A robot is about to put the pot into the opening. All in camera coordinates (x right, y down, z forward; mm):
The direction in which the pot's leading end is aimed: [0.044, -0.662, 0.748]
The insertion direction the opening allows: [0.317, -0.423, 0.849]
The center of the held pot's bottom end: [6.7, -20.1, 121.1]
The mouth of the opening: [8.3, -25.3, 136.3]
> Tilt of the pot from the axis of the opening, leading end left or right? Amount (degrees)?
Left, 15 degrees
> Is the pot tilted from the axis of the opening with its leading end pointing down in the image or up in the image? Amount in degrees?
Up, 15 degrees
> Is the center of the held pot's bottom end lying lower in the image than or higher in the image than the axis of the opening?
Higher
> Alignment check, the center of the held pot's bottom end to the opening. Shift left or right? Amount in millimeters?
Left, 3.5 mm
